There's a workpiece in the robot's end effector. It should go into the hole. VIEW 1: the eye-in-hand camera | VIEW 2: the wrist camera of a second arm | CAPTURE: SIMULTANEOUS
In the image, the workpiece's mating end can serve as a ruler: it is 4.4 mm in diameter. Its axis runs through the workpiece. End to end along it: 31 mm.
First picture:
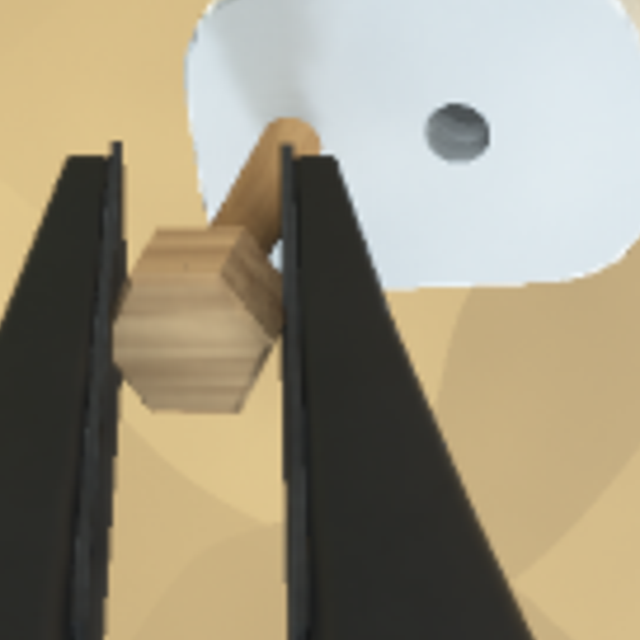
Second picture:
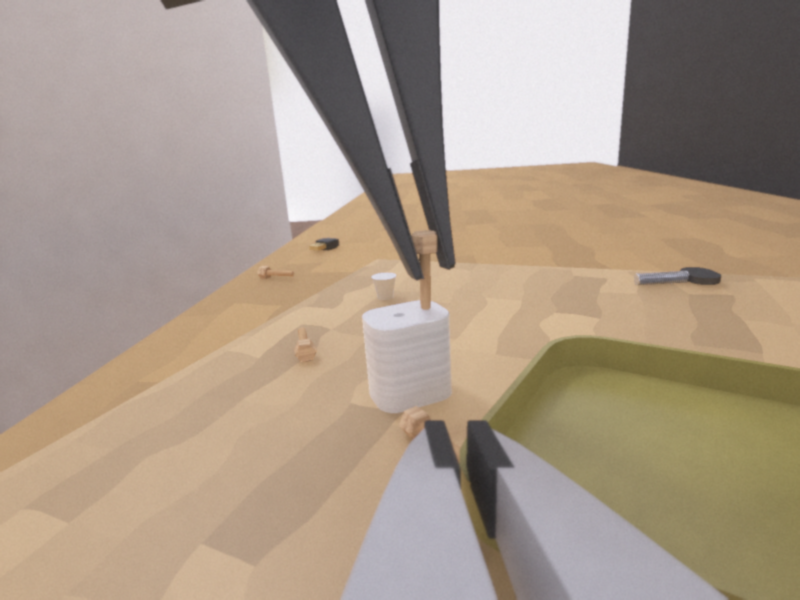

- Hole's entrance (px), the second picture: (399, 315)

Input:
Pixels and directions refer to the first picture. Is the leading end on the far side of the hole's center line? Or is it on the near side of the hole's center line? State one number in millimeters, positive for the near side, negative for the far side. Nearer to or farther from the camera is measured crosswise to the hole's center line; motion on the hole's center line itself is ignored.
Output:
-4.8

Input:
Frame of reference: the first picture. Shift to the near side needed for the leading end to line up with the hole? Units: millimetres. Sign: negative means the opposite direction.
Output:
4.8
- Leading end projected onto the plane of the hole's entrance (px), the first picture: (293, 139)
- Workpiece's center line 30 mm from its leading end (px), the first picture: (188, 337)
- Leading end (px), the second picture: (425, 308)

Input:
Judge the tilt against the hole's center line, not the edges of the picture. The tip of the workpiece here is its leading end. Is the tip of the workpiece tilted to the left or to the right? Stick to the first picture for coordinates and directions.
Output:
The tip is tilted to the right.

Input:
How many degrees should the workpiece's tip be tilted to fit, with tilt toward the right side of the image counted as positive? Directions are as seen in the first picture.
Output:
-2°
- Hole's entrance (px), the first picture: (457, 133)
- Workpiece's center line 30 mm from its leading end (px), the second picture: (424, 236)
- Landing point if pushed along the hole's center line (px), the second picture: (425, 309)
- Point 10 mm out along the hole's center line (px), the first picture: (439, 196)
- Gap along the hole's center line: 0.4 mm
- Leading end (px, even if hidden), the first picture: (292, 142)

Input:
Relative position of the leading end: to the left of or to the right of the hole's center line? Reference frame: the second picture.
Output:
Right

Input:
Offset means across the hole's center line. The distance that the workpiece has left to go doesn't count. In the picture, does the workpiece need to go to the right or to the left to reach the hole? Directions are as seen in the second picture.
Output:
It needs to go to the left.
